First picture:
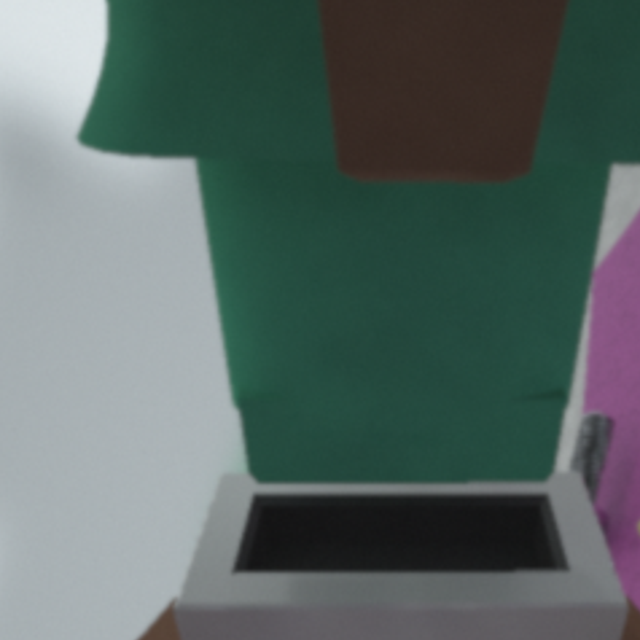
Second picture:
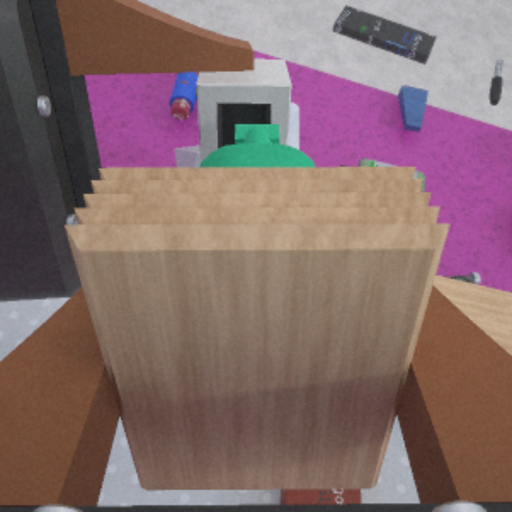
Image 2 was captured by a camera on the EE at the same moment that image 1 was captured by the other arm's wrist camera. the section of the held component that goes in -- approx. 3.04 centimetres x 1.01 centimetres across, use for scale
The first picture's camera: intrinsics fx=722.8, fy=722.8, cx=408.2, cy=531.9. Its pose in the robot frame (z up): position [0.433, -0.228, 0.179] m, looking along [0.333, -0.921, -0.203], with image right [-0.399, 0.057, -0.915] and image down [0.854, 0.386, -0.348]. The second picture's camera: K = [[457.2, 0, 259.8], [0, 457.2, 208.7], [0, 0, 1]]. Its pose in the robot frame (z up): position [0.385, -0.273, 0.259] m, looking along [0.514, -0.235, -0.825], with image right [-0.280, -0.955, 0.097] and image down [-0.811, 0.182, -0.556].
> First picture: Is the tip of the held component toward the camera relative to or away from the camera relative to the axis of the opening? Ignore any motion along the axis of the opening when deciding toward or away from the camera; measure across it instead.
Away
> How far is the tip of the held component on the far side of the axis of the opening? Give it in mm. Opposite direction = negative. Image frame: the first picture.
3
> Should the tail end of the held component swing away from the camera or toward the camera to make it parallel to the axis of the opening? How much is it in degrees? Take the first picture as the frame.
Away, 1°
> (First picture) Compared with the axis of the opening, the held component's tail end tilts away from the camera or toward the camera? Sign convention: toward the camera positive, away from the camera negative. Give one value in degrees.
1
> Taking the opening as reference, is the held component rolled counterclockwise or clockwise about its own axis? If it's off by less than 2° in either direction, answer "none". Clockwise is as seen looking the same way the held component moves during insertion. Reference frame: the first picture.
none
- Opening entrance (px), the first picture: (401, 530)
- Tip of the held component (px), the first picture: (401, 457)
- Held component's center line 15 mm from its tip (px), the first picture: (403, 321)
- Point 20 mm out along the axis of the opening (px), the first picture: (400, 357)
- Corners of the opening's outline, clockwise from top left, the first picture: (260, 499), (541, 498), (558, 565), (243, 566)
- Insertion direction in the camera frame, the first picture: [0.00, 0.78, 0.62]
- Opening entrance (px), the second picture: (243, 164)
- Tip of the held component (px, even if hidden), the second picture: (257, 177)
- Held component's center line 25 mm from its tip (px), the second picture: (257, 235)
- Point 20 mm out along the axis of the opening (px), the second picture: (243, 203)
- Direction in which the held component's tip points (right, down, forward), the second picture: [-0.01, -0.55, 0.83]
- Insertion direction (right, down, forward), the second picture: [-0.03, -0.54, 0.84]
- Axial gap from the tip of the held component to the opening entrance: 7 mm
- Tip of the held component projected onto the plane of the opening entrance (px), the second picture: (256, 164)
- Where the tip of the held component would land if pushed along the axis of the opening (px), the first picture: (401, 511)
